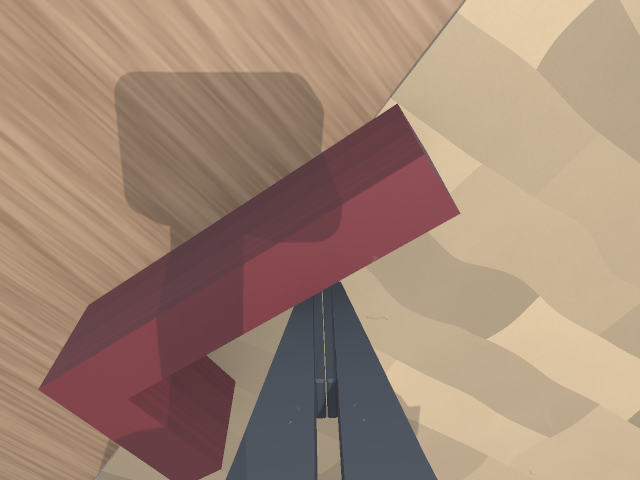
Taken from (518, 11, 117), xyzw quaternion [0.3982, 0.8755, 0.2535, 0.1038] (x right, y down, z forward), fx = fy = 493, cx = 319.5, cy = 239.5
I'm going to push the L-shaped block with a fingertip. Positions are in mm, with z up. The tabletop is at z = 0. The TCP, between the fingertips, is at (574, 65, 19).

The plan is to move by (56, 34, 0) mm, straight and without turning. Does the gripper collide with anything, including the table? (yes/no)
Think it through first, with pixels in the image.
Path of the gripper's tip: (322, 296) to (284, 455)
Height above the table: 19 mm to 19 mm
Nothing is in the way.
Answer: no

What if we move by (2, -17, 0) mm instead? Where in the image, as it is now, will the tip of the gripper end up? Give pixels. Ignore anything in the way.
(263, 266)

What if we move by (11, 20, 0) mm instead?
(351, 358)

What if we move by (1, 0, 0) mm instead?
(319, 299)

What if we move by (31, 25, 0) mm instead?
(315, 403)
